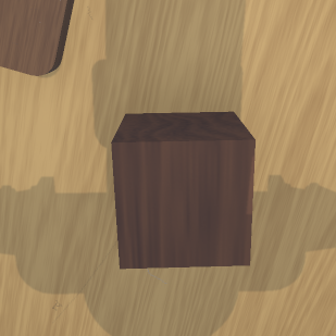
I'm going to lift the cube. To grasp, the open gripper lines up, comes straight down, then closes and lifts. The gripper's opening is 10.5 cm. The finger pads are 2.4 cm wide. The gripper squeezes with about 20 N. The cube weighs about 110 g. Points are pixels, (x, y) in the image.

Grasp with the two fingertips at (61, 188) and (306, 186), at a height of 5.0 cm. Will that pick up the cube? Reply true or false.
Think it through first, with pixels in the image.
Way in: clear.
The fingers overlap it by 0.7 cm from their tips.
Width at the pads: 5.7 cm
Once gripped, the pads press on it head-on.
Weight: about 110 g
Center of mass: (182, 182), 0.6 cm horizontally from the middle of where it's gripped
The pads can hold that.
Answer: true
